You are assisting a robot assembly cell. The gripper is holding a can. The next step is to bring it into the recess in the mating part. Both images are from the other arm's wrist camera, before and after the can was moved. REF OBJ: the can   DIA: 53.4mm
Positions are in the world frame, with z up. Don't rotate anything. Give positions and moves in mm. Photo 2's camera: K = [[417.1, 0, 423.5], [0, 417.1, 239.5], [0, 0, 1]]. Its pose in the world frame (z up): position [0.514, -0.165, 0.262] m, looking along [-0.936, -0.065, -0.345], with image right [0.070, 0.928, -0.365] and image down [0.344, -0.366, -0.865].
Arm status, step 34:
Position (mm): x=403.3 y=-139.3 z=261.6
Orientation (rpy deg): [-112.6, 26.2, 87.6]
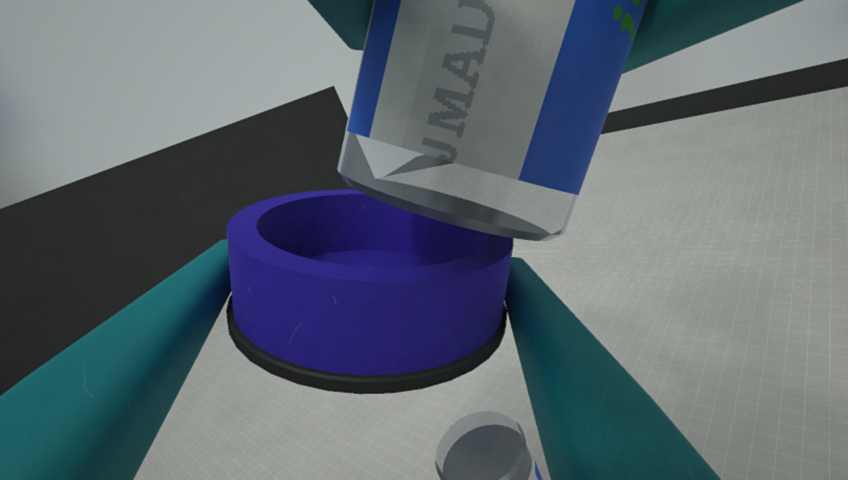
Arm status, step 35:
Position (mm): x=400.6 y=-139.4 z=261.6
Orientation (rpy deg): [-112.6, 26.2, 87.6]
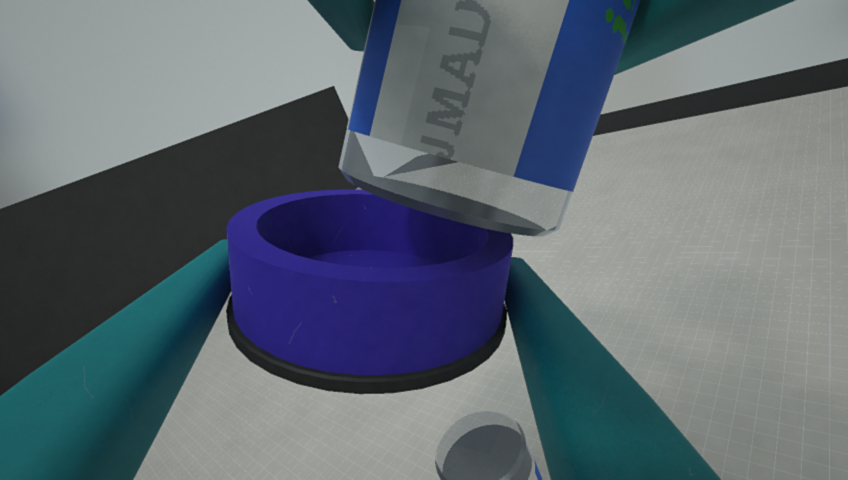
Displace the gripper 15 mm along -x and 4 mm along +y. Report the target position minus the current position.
x=-15.0 y=4.0 z=0.0
